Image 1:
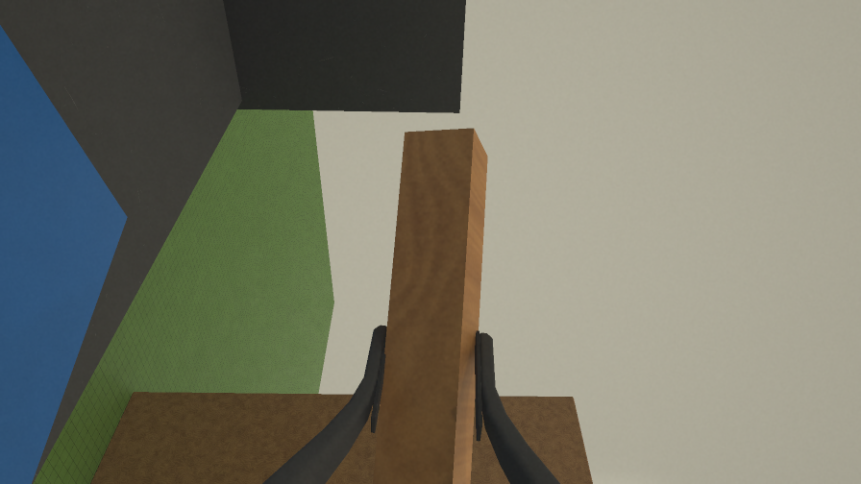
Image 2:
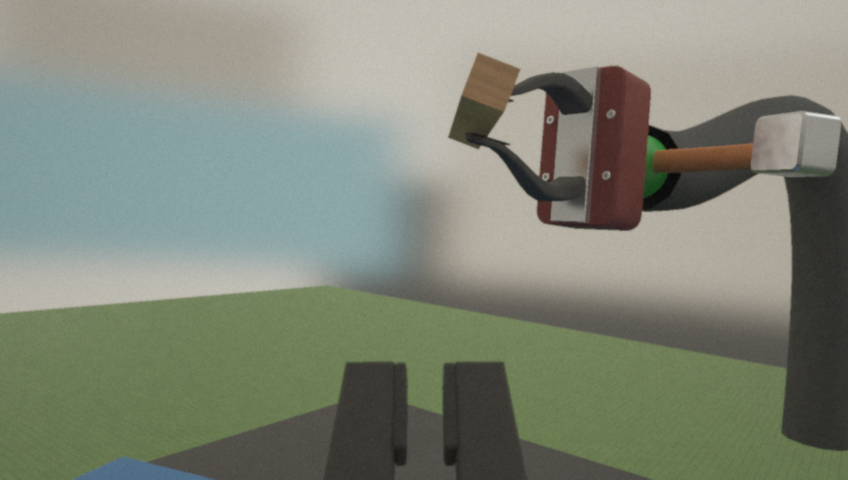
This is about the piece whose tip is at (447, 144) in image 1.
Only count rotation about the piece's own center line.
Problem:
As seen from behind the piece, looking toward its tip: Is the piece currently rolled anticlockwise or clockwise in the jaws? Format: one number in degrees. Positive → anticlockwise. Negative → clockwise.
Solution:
16.4
